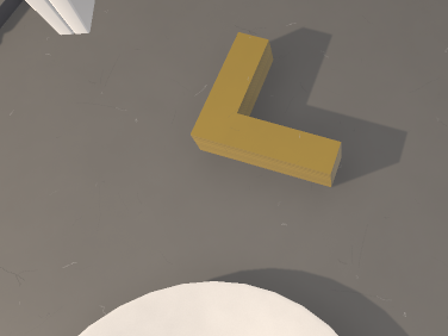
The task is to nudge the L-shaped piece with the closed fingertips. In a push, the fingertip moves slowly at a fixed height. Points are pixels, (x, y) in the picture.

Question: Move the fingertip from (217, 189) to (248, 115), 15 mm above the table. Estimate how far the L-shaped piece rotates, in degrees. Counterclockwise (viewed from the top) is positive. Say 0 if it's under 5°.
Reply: -10
